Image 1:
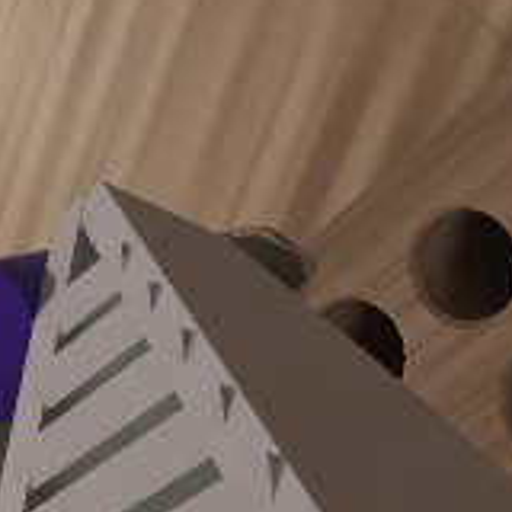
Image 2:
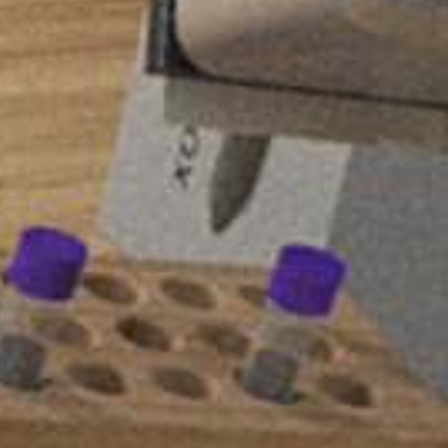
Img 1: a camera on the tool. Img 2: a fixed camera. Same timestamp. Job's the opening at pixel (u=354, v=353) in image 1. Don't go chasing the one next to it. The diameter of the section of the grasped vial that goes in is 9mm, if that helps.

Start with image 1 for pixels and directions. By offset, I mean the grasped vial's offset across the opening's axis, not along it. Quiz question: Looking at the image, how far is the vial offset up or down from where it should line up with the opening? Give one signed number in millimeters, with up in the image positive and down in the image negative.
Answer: +9.3 mm
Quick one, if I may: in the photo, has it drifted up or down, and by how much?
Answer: Up, 9.3 mm
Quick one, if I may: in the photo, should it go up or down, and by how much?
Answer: Down, 9.3 mm
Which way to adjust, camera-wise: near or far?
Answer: Far.
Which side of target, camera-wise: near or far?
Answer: Near.
